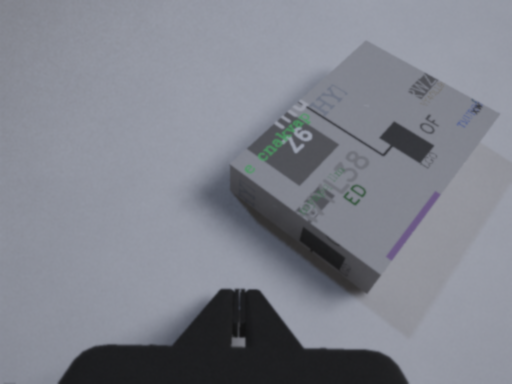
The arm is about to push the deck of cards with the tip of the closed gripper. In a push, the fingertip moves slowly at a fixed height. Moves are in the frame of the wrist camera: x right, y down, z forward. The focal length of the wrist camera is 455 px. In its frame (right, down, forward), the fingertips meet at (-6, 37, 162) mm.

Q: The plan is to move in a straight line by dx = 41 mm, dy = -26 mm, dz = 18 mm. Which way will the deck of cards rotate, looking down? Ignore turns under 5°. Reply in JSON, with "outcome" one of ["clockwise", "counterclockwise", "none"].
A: {"outcome": "counterclockwise"}
